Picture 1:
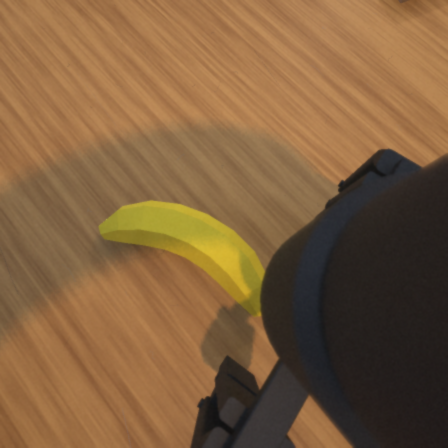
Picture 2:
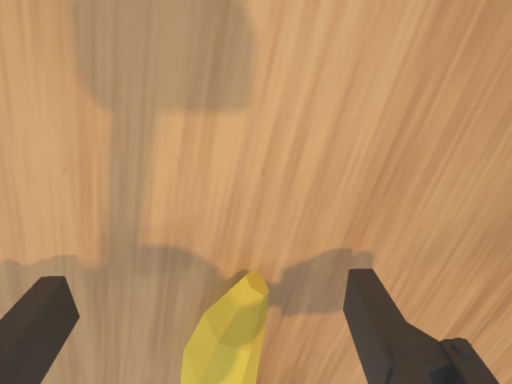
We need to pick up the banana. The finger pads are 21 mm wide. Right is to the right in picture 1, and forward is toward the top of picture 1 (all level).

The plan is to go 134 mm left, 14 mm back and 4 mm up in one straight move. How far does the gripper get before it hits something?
About 55 mm
